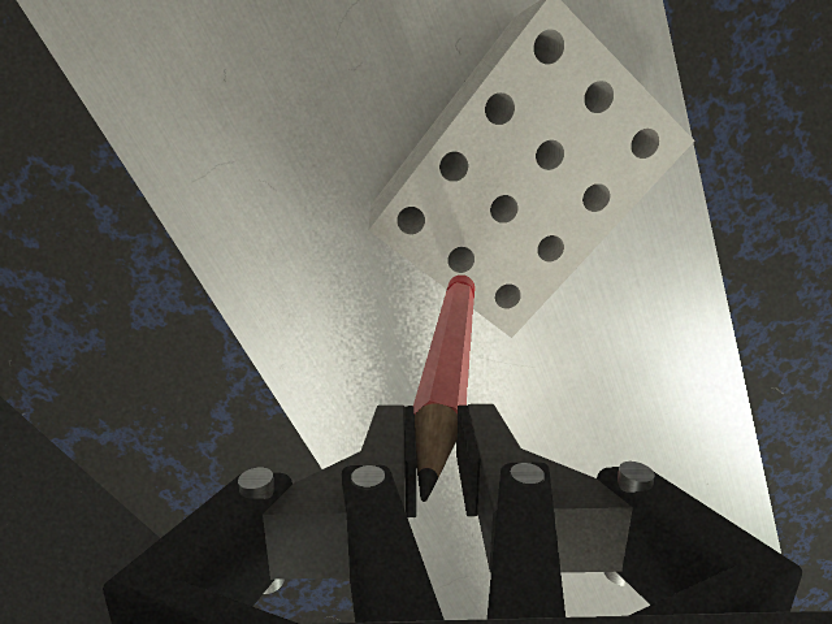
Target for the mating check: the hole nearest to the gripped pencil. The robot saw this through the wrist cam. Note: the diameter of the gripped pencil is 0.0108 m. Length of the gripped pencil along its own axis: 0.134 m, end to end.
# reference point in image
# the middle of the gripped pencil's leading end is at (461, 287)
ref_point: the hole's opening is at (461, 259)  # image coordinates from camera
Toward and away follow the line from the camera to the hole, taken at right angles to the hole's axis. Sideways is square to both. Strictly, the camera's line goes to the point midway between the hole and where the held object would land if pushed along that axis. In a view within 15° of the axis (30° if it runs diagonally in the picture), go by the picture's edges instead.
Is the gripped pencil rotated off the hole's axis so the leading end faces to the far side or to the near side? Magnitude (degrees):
10 degrees to the far side
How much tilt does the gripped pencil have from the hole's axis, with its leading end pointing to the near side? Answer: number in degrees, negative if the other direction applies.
-10
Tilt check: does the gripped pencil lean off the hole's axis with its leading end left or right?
right
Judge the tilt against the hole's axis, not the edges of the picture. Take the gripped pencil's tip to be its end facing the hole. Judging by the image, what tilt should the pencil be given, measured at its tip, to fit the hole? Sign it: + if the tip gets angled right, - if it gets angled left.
-7°
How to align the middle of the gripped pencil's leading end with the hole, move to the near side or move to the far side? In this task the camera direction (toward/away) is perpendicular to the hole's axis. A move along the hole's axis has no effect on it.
near side
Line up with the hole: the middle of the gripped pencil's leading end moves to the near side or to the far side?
near side
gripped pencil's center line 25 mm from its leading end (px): (458, 304)
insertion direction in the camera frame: [-0.07, -0.37, 0.93]
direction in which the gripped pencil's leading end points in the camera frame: [0.13, -0.28, 0.95]
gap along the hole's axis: 16 mm
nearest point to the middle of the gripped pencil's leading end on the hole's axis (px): (467, 271)
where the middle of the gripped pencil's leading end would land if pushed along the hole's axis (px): (455, 275)
